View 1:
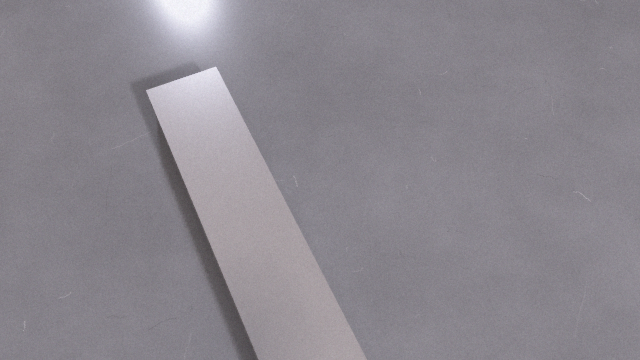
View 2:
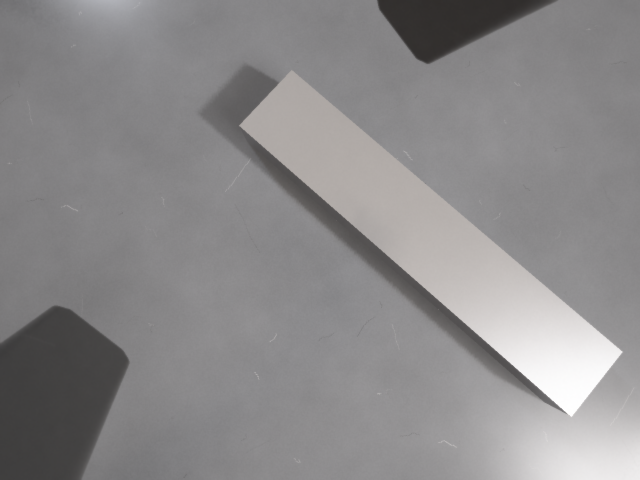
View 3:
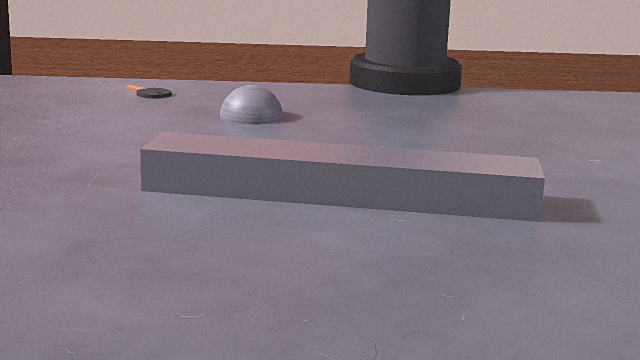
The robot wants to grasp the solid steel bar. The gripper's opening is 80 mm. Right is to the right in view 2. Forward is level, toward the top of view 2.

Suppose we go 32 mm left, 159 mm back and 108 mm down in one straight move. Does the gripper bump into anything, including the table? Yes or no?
No
